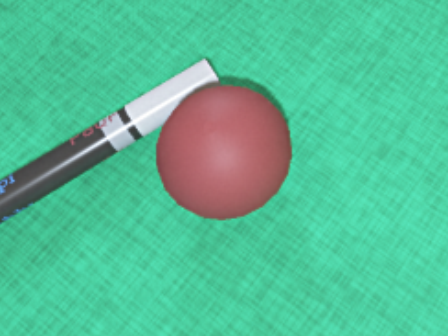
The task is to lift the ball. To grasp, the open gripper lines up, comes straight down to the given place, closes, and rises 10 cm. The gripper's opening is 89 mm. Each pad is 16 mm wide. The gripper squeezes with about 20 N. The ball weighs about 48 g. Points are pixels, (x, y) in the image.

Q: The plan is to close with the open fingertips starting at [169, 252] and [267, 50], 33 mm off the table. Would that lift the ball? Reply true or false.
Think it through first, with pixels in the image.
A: Way in: clear.
The fingers overlap it by 21 mm from their tips.
Width at the pads: 51 mm
Once gripped, the pads press on it about 10° from head-on.
Weight: about 48 g
Center of mass: [225, 151], 1 mm horizontally from the middle of where it's gripped
The pads can hold that.
Answer: true
